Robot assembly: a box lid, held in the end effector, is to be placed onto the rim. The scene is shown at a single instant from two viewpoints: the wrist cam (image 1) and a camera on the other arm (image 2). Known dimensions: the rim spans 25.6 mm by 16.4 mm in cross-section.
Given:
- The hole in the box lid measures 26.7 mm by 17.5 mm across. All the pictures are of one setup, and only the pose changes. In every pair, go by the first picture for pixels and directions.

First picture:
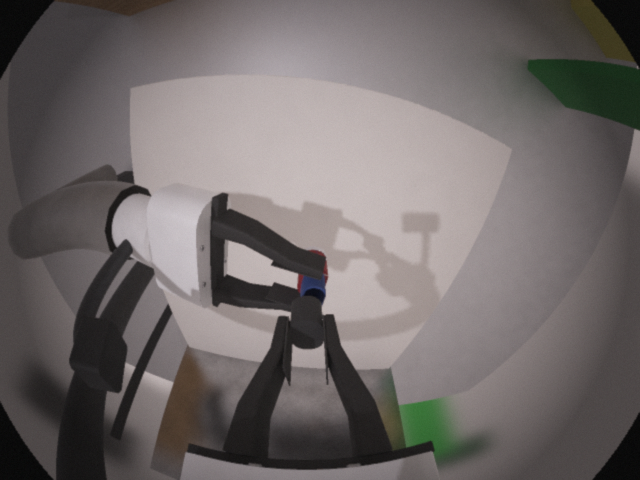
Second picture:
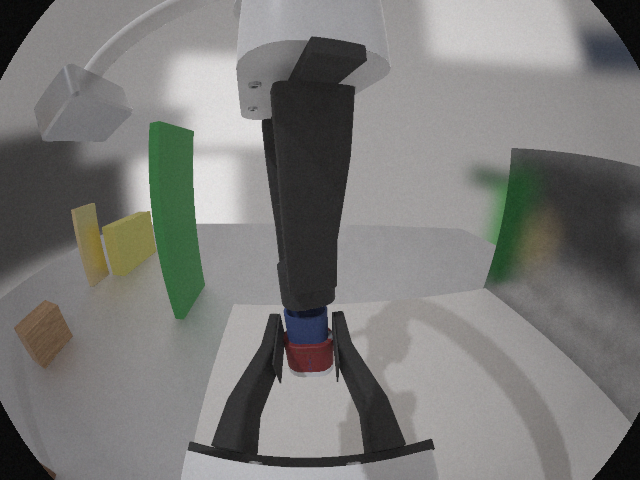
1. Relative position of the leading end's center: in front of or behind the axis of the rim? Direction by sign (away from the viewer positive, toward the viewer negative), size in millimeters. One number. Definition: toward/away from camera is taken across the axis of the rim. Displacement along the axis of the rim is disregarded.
+1.7
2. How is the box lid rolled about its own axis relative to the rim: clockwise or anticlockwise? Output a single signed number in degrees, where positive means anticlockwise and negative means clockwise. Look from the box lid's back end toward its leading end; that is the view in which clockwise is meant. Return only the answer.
+16
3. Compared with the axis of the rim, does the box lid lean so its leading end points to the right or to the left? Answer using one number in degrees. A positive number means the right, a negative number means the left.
0
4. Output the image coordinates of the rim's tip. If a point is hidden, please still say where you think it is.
[312, 300]

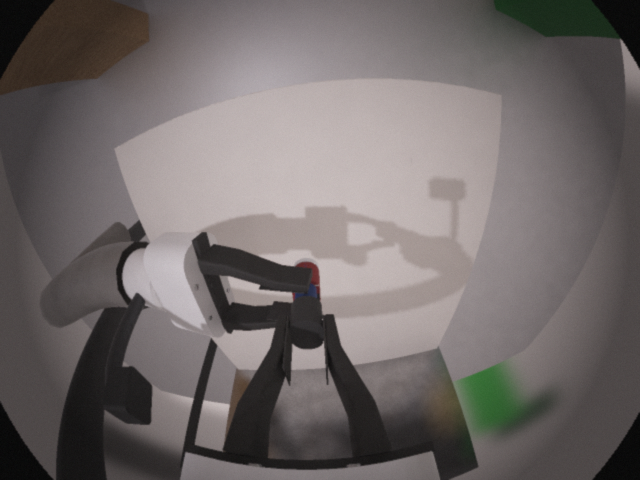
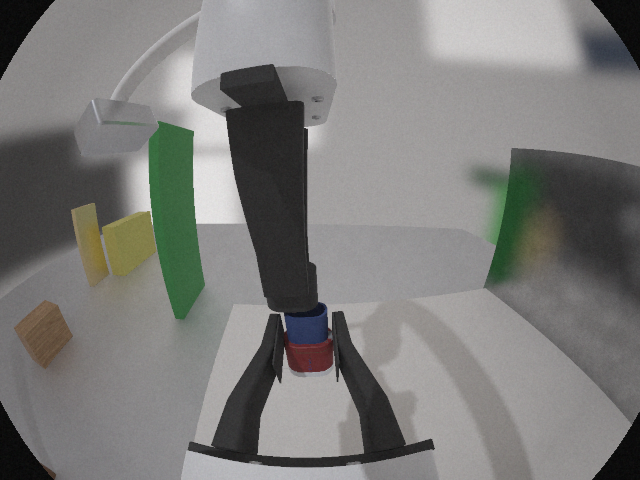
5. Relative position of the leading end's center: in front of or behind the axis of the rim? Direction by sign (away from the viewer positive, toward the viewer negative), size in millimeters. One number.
-7.1
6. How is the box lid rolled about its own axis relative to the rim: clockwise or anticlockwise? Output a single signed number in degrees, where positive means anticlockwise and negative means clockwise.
0
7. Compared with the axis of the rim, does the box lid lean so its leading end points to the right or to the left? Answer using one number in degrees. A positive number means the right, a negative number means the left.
0
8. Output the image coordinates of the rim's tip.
[306, 313]

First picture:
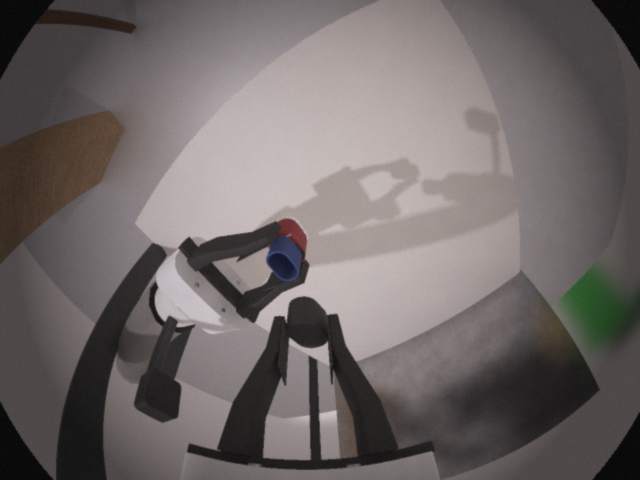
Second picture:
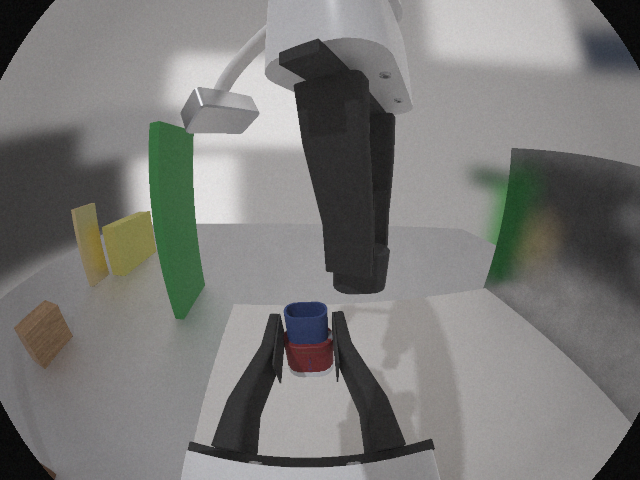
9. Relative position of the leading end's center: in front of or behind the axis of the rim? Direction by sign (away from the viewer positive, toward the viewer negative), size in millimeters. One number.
+22.7
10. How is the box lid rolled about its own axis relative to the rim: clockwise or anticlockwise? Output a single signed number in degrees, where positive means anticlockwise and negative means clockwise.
0
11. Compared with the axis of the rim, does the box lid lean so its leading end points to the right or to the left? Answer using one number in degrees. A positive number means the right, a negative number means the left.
-1
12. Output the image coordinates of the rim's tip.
[282, 266]

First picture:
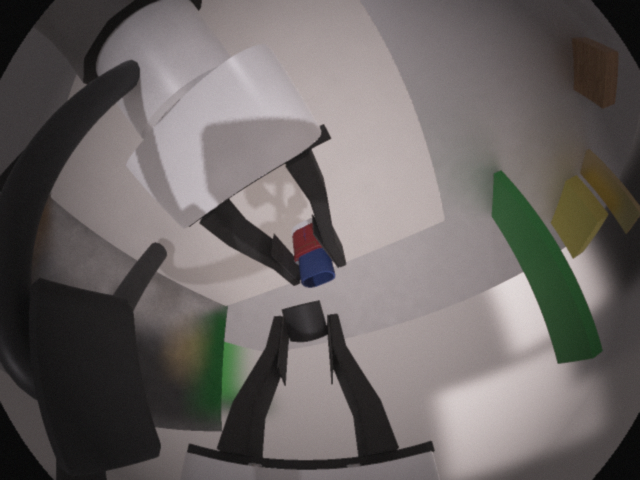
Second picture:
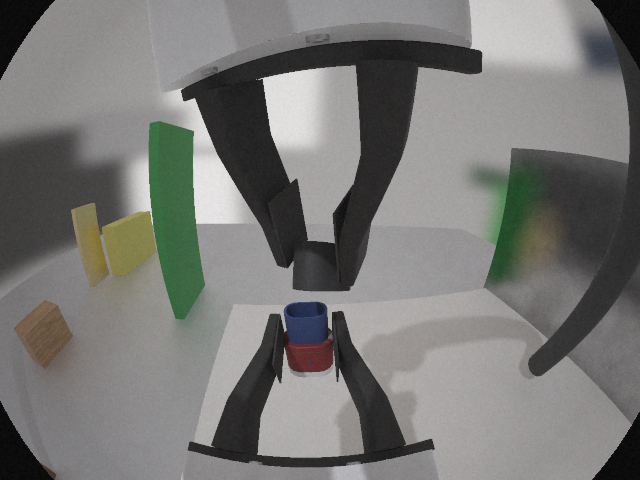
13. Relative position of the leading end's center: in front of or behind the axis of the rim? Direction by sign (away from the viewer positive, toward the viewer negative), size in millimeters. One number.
-7.7
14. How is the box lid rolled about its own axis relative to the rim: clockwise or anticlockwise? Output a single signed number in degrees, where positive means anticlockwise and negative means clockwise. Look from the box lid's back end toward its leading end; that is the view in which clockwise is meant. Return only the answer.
+33
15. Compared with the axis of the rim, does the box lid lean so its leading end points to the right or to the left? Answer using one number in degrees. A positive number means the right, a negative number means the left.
-7
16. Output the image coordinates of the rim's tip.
[318, 279]
